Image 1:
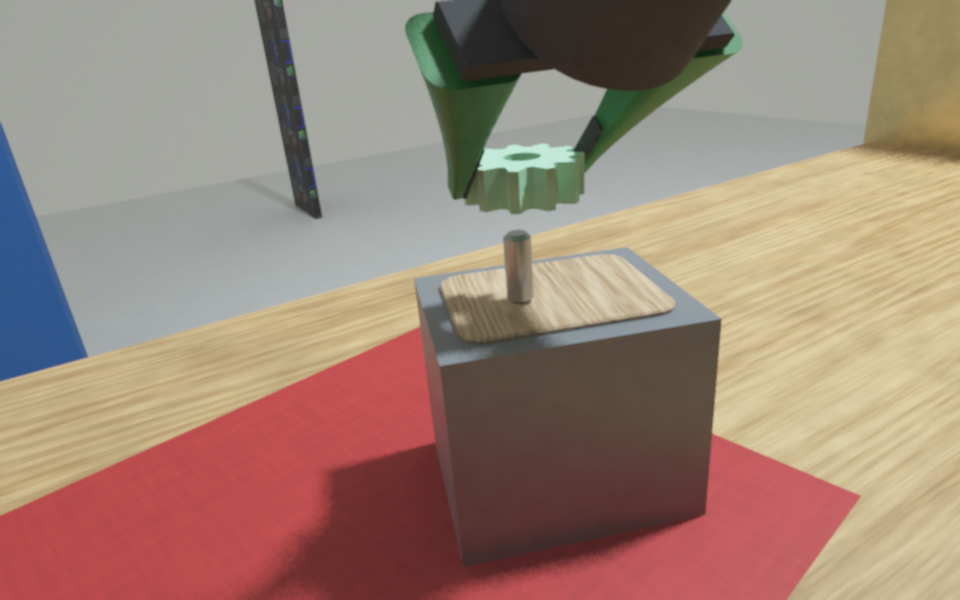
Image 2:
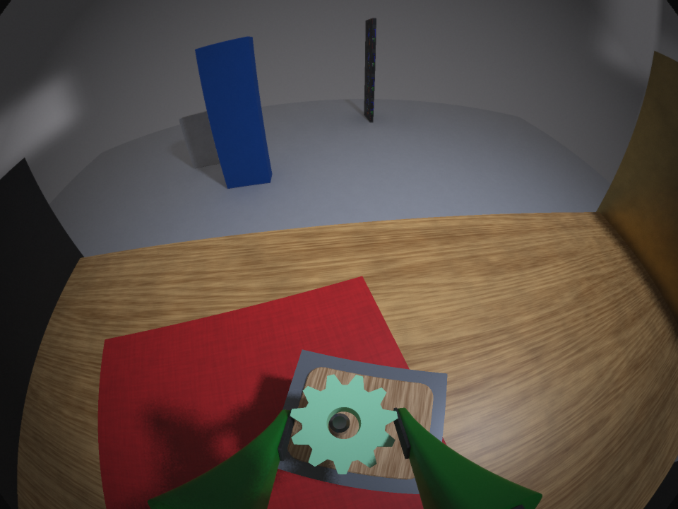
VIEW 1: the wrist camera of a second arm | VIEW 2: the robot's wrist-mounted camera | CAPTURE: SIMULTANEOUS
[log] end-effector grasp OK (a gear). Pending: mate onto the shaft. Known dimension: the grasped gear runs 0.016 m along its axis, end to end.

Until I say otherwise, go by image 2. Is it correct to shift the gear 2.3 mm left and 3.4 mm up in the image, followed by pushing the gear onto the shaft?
Yes. It's already straight, so go ahead.
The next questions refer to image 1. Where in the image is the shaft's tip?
(516, 232)
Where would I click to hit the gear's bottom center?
(523, 196)
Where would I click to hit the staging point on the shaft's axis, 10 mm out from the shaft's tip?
(515, 209)
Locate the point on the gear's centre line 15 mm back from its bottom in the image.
(521, 159)
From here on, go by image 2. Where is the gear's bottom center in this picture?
(343, 425)
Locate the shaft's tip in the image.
(339, 422)
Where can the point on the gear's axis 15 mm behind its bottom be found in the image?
(343, 423)
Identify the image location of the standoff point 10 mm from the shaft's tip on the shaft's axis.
(339, 420)
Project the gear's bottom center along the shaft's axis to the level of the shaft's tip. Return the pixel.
(343, 428)
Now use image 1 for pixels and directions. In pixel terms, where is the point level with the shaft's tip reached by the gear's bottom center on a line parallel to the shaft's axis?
(525, 233)
